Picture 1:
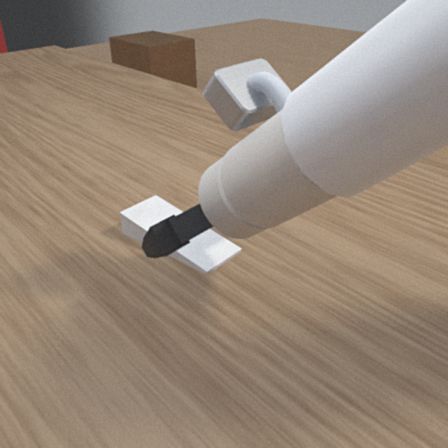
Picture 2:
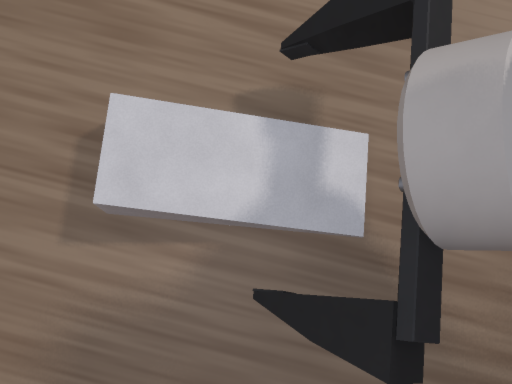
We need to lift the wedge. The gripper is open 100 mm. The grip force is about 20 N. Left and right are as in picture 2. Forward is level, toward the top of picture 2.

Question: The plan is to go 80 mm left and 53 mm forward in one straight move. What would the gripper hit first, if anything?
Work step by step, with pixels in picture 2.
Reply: Path of the gripper's tip: (273, 167) to (87, 46)
Height above the table: 21 mm to 21 mm
After 58 mm, a finger hits the wedge at (142, 208).
Answer: The wedge
